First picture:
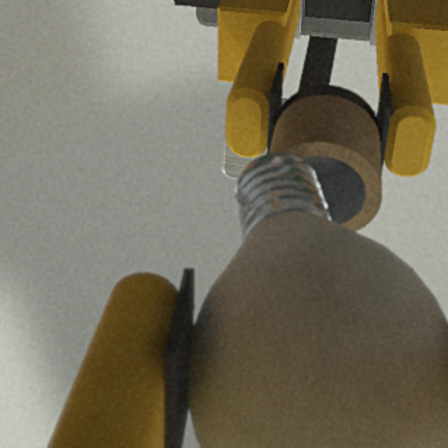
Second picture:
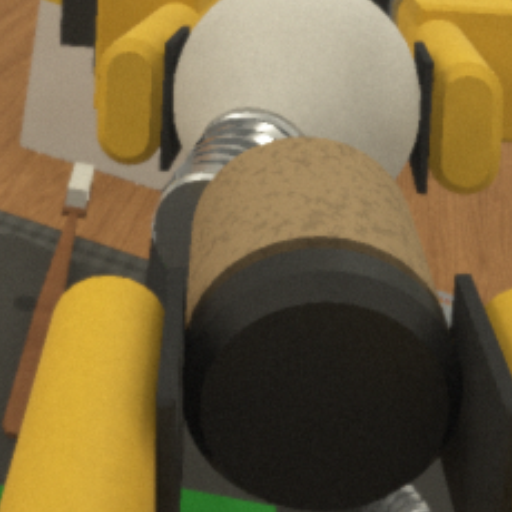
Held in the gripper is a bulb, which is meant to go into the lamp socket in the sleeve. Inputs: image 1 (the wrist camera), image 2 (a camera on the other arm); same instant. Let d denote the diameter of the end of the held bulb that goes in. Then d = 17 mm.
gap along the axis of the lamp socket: 2.4 mm
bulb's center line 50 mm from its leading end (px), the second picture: [311, 68]
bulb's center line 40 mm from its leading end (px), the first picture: [323, 375]
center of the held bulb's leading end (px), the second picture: [216, 241]
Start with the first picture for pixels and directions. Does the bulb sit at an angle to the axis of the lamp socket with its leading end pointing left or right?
left
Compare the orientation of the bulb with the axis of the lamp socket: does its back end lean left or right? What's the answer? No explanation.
right
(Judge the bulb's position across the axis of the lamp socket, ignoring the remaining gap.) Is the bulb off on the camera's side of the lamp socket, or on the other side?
the camera's side
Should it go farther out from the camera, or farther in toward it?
Farther out from the camera, 1.9 mm.
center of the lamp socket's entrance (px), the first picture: [321, 191]
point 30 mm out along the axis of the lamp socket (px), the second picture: [285, 111]
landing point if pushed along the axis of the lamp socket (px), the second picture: [216, 254]
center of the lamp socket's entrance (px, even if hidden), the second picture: [301, 237]
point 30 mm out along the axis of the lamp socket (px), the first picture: [310, 318]
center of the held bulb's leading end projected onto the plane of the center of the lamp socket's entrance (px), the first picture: [276, 176]
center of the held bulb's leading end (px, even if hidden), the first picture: [274, 184]
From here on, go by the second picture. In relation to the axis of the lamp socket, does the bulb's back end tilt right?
yes
